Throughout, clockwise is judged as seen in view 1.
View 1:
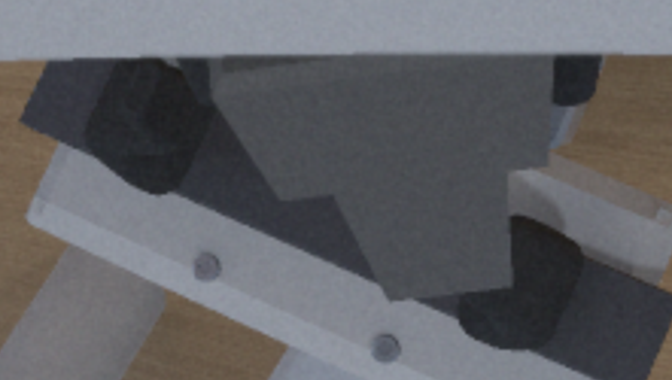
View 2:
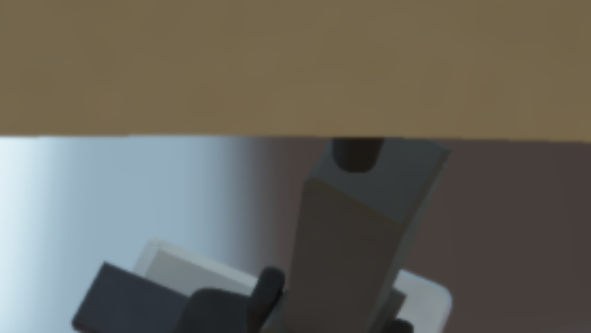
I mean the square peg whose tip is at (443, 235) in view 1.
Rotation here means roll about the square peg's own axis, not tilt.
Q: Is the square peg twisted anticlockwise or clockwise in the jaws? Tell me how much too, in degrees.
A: anticlockwise, 7.1°

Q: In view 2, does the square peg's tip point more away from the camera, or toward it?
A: toward

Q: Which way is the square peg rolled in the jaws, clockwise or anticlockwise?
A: anticlockwise

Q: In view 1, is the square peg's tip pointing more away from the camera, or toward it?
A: away
